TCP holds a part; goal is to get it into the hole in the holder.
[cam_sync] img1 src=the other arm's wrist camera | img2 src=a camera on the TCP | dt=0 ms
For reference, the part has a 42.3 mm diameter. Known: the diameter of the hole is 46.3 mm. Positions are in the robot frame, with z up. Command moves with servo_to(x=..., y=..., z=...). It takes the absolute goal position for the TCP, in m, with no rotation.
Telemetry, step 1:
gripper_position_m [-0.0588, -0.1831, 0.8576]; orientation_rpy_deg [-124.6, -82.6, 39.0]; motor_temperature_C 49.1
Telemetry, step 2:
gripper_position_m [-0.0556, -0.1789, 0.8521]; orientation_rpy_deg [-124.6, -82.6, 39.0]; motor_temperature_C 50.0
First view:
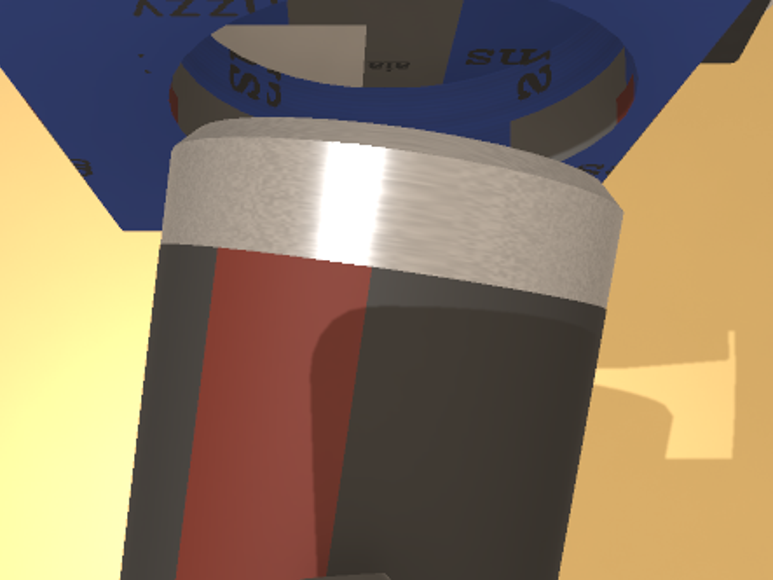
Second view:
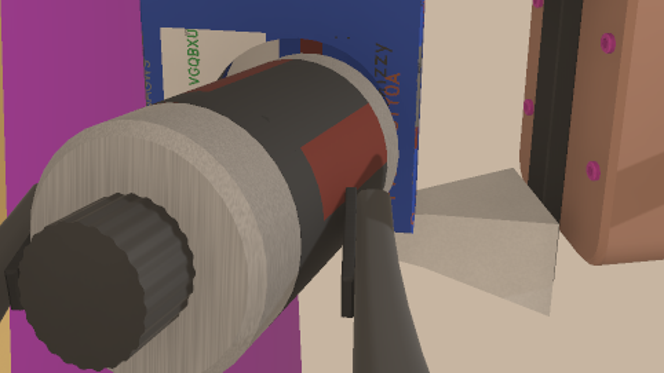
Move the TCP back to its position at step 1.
servo_to(x=-0.0588, y=-0.1831, z=0.8576)
